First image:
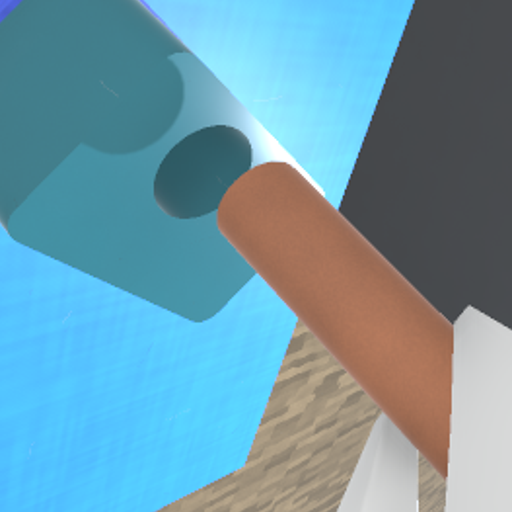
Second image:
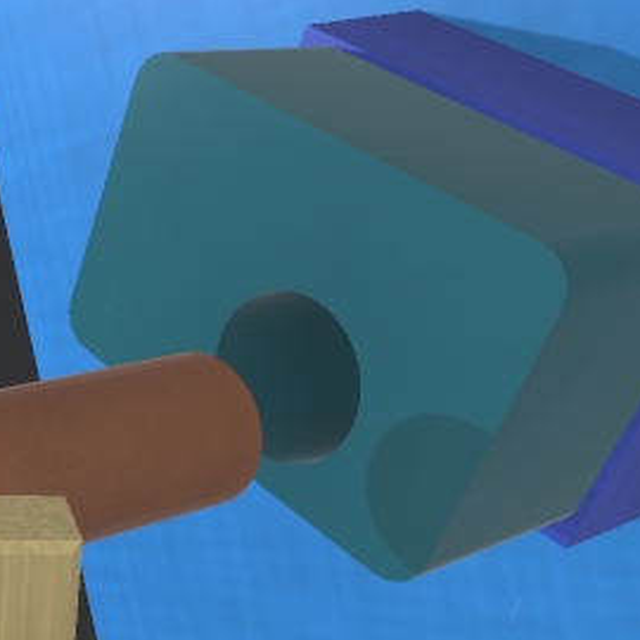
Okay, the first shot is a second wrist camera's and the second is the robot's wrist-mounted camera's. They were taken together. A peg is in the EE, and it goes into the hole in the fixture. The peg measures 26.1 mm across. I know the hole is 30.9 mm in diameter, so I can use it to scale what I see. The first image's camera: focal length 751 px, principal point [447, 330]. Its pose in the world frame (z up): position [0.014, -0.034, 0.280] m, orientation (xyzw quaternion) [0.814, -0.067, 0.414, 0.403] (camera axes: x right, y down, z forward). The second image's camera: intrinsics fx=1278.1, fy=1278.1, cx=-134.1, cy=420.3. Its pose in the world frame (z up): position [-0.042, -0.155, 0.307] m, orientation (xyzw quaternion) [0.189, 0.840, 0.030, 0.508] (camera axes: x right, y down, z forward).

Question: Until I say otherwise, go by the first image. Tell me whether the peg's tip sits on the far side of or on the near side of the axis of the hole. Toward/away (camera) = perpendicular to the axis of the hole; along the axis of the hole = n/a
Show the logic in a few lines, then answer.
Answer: The first image: tip at [259, 201], hole at [205, 173]
The second image: tip at [199, 428], hole at [284, 378]
Let g be the gap along the axis, d the offset away from the first image's camera, and s the offset to the right in the first image
s ≈ 5.3 mm
In the first image it looks 14.4 mm out along the axis: 0.77 g + 0.64 d - 0.01 s = 14.4
In the second image it looks 4.9 mm across the axis (down is positive): -0.73 d + 0.69 s = 4.9
Solving: g = 20.2 mm, d = -1.7 mm
Final answer: near side
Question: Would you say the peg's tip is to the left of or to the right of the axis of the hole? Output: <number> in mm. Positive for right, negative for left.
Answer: 5.3
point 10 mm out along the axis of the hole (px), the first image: [225, 195]
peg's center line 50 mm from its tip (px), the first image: [378, 327]
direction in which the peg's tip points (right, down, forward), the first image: [-0.67, -0.67, 0.33]
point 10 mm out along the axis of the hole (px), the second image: [245, 387]
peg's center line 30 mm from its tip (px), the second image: [65, 461]
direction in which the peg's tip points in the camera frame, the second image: [0.83, -0.17, 0.53]
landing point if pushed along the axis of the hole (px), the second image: [279, 408]
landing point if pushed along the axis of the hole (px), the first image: [216, 157]
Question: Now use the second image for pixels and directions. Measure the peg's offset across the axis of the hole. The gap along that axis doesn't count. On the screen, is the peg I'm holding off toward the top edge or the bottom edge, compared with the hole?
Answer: bottom
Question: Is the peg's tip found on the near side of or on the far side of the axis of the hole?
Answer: far side
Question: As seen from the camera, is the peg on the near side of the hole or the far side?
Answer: far
